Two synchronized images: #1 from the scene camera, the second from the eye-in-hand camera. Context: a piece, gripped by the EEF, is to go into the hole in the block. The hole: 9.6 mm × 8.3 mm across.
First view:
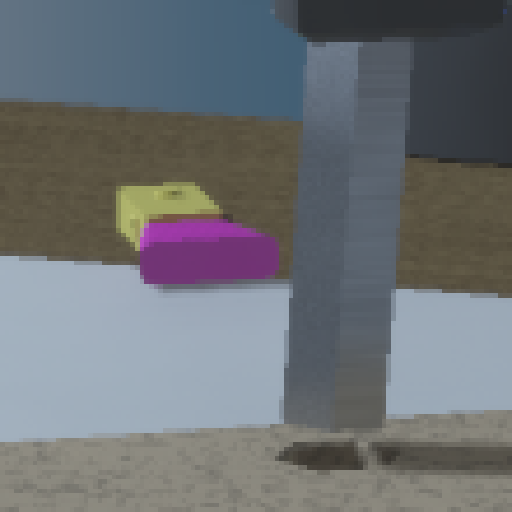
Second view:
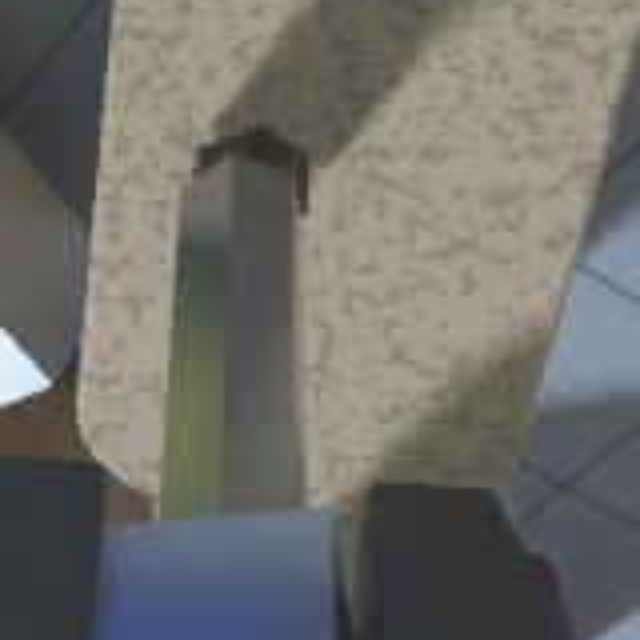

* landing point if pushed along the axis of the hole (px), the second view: x=242, y=181
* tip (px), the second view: x=241, y=207
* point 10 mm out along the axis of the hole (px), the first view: x=337, y=330
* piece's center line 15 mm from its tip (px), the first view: x=347, y=229
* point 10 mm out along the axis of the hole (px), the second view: x=251, y=275
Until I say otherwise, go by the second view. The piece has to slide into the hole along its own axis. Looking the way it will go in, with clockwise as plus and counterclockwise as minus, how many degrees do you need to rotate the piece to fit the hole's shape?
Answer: +15°
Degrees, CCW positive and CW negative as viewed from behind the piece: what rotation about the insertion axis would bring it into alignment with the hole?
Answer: -15°
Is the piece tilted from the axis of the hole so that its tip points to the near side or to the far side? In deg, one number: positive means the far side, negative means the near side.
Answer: 4
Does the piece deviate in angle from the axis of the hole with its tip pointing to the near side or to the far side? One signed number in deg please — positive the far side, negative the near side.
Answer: 4
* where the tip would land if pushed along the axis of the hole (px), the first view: x=333, y=452
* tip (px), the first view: x=333, y=418
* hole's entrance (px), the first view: x=338, y=455
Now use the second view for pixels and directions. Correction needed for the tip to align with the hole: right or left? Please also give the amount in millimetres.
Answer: 0.9 mm right
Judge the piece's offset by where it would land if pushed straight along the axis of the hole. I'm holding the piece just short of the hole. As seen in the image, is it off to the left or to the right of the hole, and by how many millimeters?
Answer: To the left, 0.9 mm
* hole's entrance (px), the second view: x=254, y=181
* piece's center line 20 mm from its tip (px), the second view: x=236, y=396
